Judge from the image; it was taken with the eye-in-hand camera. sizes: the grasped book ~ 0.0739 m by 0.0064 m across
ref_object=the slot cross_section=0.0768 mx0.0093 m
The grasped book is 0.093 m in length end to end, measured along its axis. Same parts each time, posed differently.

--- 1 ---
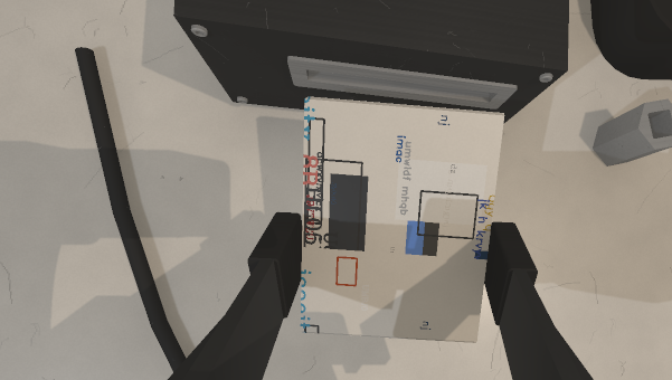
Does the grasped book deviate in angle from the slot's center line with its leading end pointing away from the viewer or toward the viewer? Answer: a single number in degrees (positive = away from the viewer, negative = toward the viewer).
-14.6

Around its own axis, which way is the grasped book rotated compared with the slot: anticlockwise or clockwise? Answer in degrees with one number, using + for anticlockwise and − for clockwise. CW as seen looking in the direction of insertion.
8.0

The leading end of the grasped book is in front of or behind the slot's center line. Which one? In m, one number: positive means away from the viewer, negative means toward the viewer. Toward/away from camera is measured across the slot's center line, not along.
-0.012

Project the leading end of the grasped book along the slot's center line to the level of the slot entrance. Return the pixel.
(407, 73)

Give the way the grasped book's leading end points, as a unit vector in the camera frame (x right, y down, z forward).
[0.08, -0.98, -0.21]

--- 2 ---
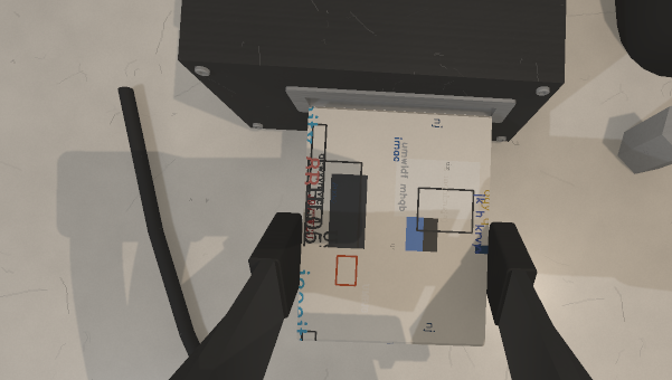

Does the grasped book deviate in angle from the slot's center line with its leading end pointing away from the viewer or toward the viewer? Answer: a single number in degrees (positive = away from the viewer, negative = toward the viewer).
0.0

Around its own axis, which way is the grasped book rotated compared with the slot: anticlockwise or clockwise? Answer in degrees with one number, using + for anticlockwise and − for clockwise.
0.0

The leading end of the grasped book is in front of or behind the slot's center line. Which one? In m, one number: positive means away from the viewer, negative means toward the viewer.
0.000

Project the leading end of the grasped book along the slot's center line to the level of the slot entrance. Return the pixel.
(401, 107)

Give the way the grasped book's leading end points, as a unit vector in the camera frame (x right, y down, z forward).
[0.04, -1.00, 0.04]

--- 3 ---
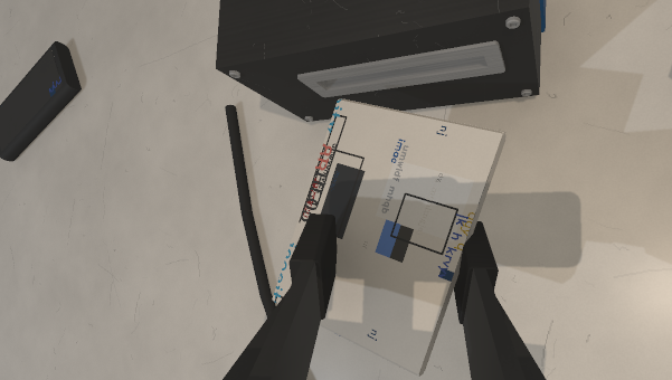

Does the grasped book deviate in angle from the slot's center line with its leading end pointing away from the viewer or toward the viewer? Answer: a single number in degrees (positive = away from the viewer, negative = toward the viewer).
-5.7

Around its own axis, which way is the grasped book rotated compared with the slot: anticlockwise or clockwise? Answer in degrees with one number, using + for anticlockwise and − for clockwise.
1.9

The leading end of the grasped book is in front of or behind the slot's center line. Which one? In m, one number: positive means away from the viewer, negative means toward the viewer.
-0.012

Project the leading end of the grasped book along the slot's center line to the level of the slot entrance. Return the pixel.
(418, 61)

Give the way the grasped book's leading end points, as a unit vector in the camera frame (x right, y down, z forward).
[0.32, -0.95, -0.04]

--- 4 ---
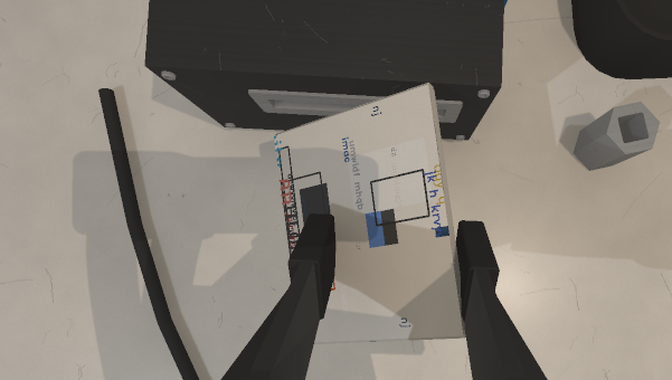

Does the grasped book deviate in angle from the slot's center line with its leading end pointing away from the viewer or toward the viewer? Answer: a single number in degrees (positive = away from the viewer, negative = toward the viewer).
1.7

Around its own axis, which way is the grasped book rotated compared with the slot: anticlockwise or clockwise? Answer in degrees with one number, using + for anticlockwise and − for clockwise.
26.5

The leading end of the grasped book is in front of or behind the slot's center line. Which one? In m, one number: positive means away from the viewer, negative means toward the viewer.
-0.012

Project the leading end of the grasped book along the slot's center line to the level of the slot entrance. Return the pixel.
(348, 96)

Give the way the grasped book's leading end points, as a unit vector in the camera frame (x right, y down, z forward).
[-0.13, -0.99, 0.04]

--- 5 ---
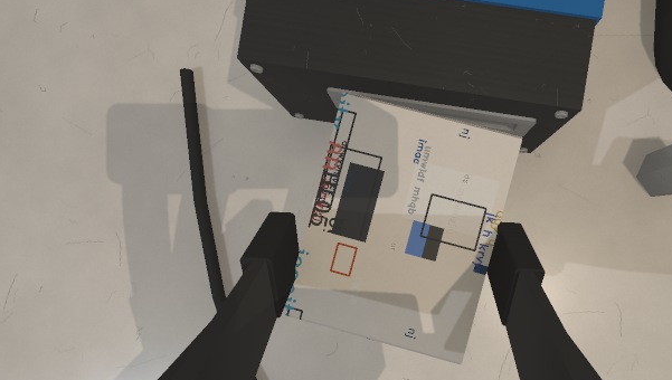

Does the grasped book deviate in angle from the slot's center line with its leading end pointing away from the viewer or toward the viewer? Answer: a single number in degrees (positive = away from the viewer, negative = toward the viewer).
-0.1

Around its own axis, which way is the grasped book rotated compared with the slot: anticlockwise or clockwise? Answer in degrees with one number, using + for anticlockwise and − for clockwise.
1.0

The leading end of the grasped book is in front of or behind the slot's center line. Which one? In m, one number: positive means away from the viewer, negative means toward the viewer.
-0.016

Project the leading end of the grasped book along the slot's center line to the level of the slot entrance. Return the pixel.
(434, 102)

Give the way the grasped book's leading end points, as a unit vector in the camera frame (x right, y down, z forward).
[0.26, -0.97, 0.00]

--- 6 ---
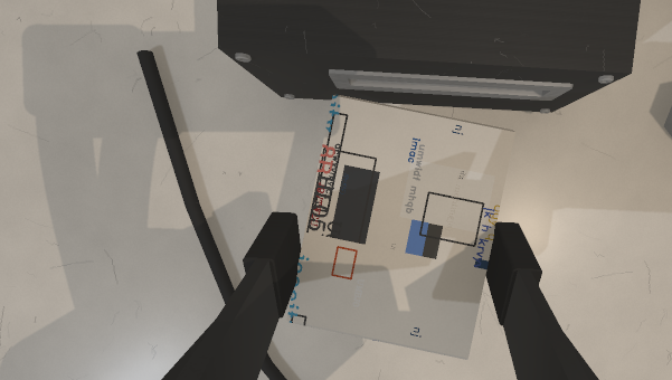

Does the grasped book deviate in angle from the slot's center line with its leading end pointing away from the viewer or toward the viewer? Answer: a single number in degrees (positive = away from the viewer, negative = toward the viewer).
8.4

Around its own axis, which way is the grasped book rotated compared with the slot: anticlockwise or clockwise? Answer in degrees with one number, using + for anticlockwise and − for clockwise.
3.7

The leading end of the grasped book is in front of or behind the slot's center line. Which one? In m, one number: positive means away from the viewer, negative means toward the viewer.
0.005

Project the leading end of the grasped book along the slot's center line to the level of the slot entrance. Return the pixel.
(425, 90)

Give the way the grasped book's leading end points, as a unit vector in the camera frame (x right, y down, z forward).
[0.20, -0.98, -0.01]

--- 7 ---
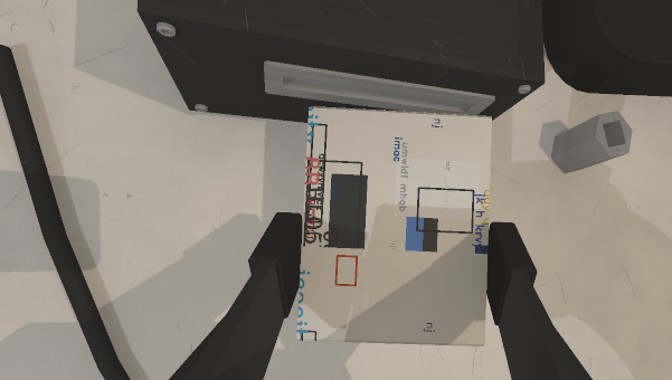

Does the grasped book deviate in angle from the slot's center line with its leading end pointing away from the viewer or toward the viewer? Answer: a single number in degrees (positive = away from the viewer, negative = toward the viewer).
-1.7

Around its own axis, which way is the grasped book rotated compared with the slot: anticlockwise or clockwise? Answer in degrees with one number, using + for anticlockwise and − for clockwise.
17.0

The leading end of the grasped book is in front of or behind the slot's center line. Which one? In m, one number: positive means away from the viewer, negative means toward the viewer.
0.005

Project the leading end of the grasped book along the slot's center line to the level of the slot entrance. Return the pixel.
(401, 102)

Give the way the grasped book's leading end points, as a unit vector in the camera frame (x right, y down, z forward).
[0.04, -1.00, 0.04]
